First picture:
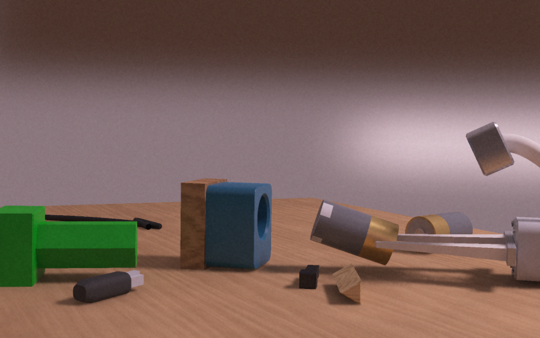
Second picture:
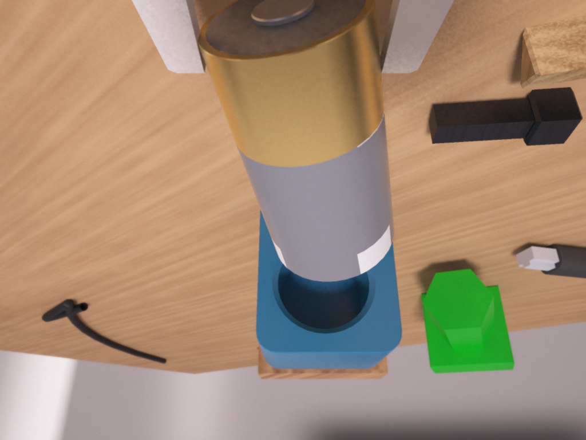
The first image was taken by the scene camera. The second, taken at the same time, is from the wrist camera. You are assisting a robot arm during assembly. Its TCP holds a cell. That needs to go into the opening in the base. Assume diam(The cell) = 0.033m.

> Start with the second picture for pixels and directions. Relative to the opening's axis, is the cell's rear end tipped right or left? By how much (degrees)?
Left, 16°

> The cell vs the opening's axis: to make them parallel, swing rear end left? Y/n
No

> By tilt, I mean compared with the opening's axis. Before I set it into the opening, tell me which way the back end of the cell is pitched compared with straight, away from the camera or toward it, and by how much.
Away from the camera by 15°

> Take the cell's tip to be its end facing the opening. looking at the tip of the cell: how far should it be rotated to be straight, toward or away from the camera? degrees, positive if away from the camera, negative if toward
+15°
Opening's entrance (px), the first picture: (263, 217)
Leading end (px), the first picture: (316, 219)
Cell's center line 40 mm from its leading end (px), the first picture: (365, 236)
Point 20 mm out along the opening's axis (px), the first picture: (288, 218)
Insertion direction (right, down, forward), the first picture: [-0.97, -0.03, 0.26]
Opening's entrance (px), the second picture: (323, 281)
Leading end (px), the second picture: (333, 233)
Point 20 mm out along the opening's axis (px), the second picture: (327, 261)
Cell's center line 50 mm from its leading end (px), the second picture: (295, 68)
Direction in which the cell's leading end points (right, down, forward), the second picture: [0.21, 0.68, 0.70]
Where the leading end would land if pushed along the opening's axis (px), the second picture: (323, 281)
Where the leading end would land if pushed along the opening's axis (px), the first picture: (263, 217)
